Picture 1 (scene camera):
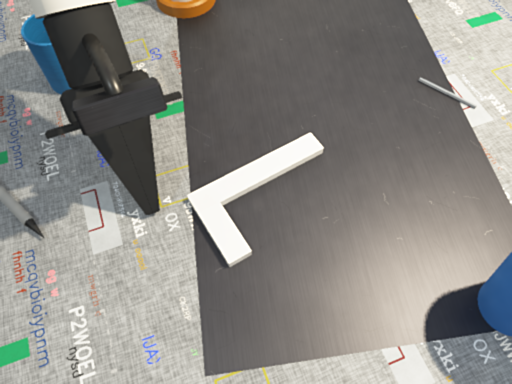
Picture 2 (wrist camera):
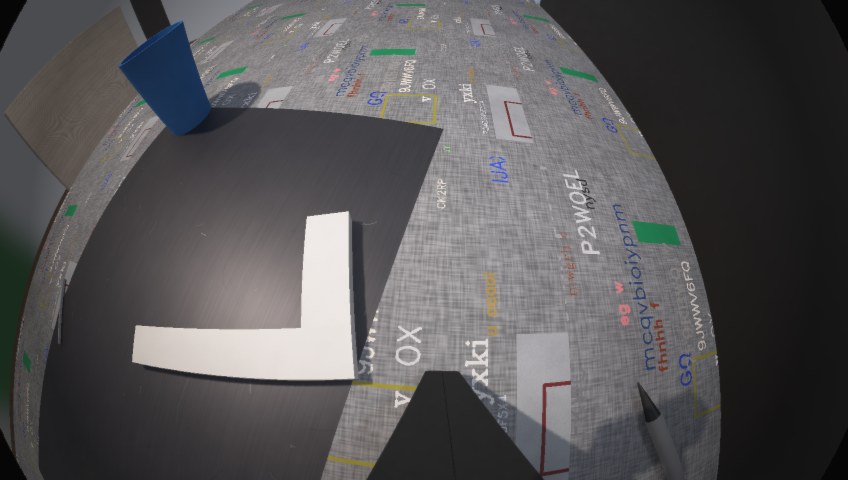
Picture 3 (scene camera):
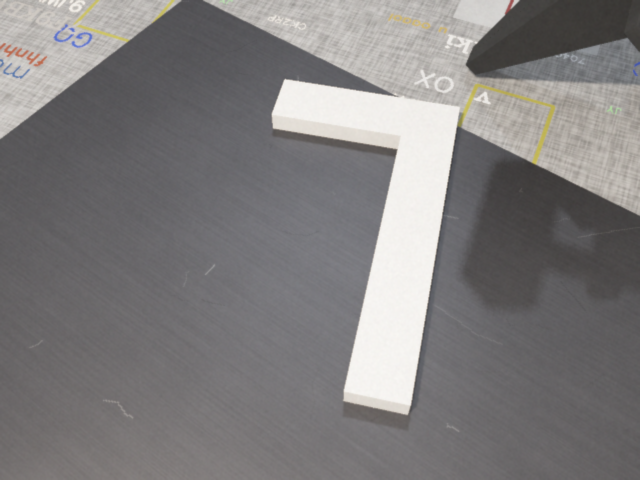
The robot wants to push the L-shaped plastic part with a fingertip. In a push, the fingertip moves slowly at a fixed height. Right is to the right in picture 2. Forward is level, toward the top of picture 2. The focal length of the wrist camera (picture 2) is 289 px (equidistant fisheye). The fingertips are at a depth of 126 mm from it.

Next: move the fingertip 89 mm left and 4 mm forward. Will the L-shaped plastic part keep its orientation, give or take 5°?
No.

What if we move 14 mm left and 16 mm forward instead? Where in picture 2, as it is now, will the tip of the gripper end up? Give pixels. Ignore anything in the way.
[411, 343]

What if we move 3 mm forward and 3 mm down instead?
[441, 370]
